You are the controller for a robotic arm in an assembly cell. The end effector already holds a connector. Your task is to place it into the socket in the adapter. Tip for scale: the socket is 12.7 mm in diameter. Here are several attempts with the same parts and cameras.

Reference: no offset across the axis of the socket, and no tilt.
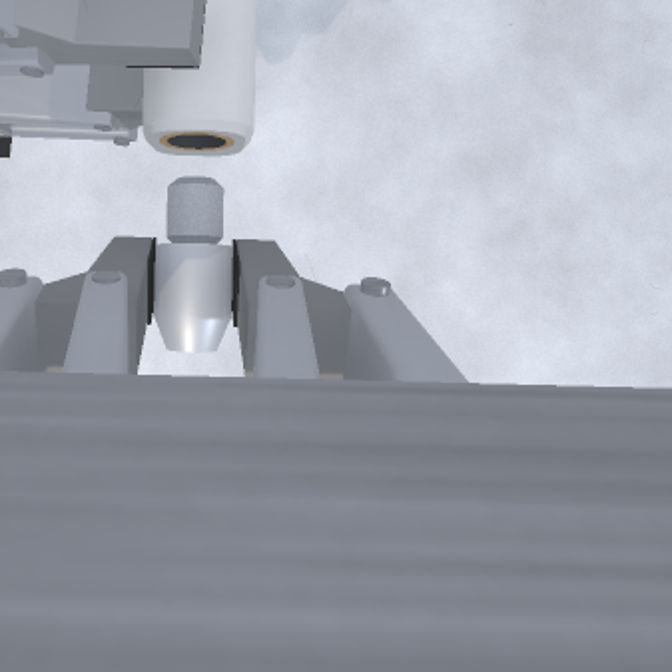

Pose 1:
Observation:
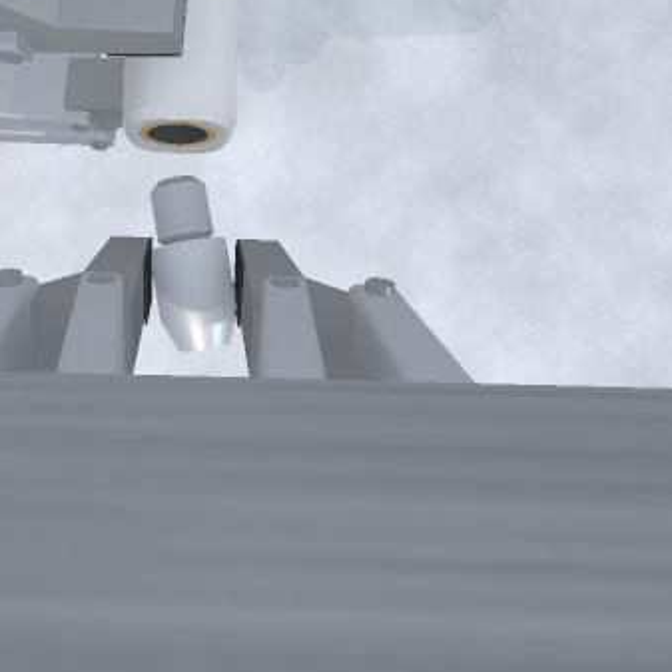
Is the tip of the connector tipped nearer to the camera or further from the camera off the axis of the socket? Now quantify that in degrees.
1° nearer

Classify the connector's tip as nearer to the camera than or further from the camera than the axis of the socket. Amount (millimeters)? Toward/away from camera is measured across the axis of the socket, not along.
3.4 mm further
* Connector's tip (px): (176, 181)
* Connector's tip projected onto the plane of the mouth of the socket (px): (177, 139)

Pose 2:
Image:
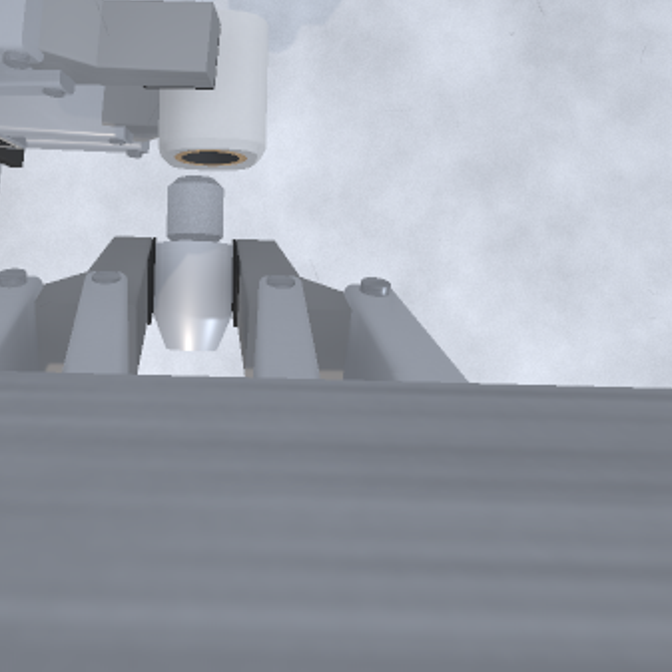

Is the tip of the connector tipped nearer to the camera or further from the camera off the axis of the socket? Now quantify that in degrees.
2° further

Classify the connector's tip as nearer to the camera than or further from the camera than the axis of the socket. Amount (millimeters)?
4.1 mm nearer
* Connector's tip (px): (196, 180)
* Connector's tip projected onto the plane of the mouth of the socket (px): (196, 153)

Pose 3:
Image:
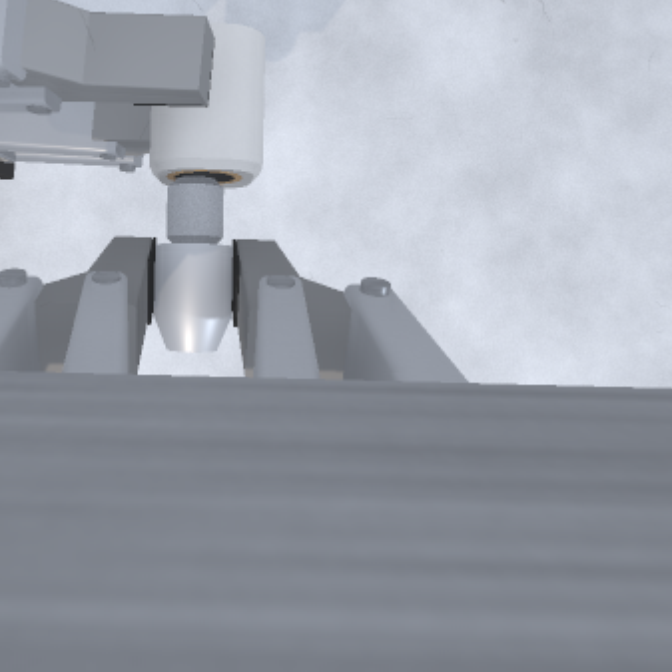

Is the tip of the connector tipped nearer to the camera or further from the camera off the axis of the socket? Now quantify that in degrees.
0°

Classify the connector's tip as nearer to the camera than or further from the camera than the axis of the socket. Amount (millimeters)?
1.0 mm further
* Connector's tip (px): (195, 180)
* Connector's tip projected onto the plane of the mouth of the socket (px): (195, 178)

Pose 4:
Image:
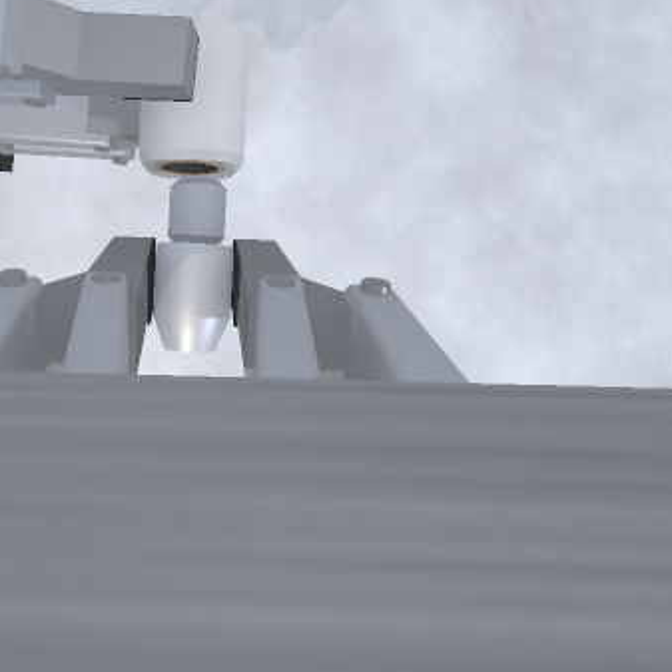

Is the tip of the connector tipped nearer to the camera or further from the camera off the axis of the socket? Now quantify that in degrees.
0°

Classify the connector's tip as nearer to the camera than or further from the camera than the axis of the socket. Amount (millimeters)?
6.8 mm nearer
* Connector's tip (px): (199, 180)
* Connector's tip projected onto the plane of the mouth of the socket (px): (199, 162)

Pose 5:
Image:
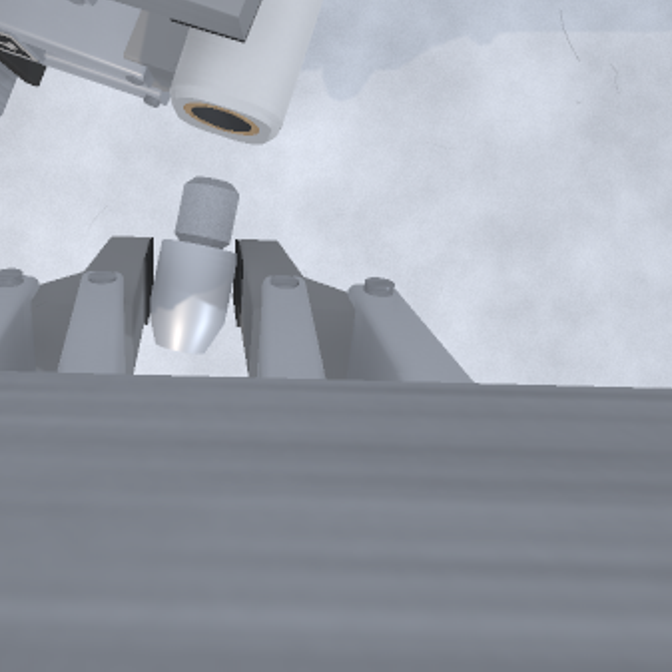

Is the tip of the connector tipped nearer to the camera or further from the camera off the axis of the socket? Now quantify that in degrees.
0°

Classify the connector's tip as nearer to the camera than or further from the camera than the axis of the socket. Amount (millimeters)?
5.9 mm further
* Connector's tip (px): (213, 181)
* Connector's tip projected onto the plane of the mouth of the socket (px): (230, 130)

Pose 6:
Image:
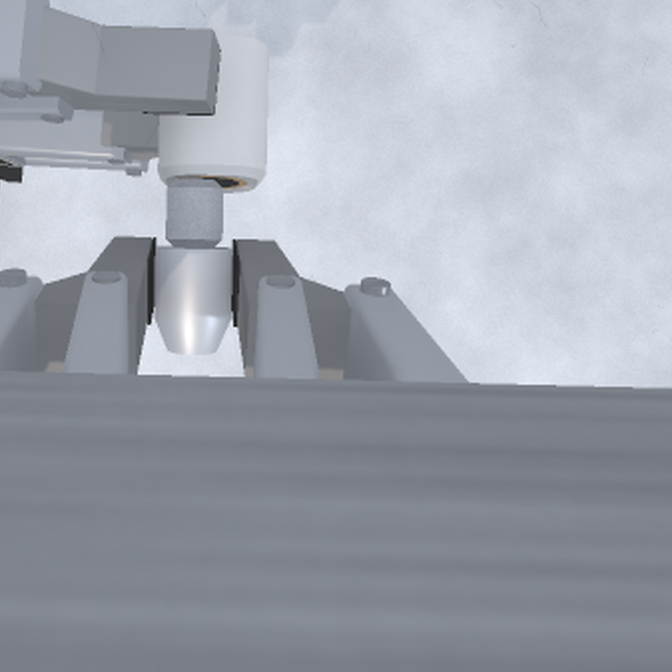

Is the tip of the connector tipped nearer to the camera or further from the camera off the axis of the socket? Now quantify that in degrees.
6° nearer
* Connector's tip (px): (195, 180)
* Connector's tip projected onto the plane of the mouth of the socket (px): (195, 177)

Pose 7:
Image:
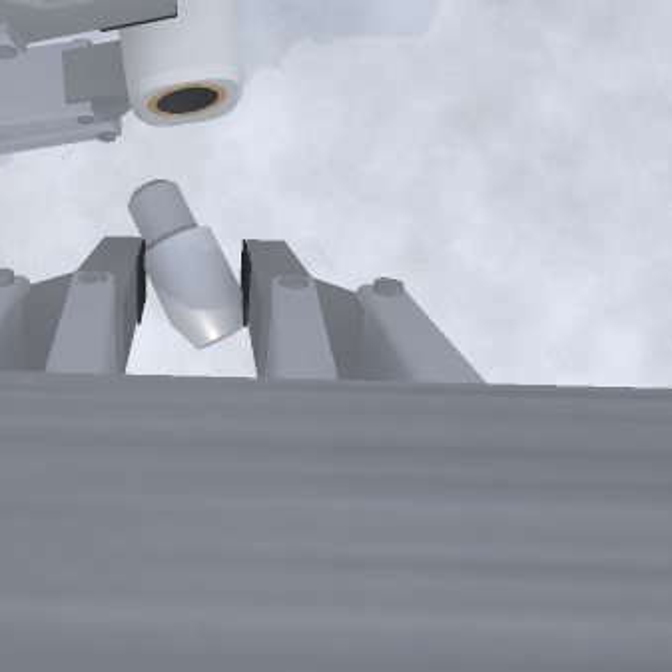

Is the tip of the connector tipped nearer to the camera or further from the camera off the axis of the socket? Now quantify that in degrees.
7° further

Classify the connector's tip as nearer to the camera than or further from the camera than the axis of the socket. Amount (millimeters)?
11.0 mm further
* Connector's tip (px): (149, 189)
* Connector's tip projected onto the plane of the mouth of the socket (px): (139, 128)
